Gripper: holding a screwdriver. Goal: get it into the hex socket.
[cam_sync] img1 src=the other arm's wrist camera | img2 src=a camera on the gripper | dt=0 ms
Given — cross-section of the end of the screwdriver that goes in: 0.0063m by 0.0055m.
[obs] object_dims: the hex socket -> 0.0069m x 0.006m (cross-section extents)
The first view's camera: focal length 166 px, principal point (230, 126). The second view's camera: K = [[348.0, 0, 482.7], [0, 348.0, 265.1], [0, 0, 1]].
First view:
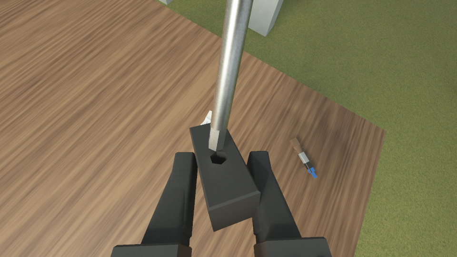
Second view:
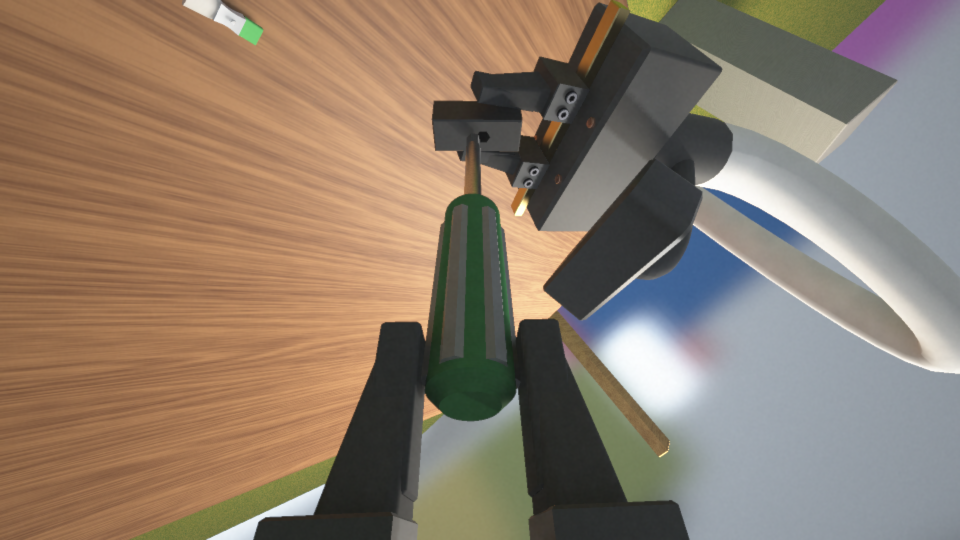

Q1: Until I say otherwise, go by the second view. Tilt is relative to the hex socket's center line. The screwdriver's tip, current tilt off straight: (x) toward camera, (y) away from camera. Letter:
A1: y
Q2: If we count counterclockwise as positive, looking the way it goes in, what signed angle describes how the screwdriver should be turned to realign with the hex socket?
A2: 13°
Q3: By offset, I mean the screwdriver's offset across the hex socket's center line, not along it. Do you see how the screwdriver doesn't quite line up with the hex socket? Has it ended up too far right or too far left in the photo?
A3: It's ended up too far left.
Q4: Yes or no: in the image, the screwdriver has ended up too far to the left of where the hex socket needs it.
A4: Yes
